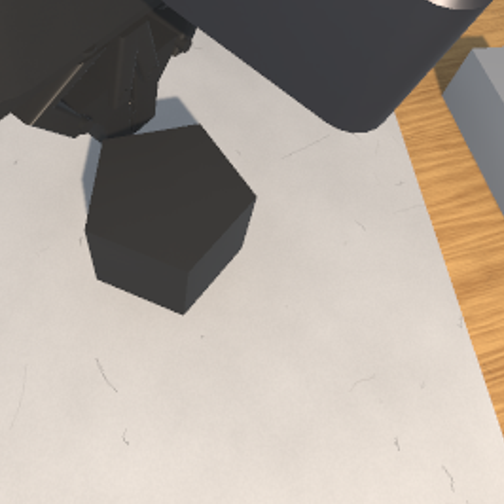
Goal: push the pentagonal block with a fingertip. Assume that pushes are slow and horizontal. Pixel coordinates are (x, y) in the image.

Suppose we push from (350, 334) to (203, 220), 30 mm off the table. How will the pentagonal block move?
It slides along with almost no turn.
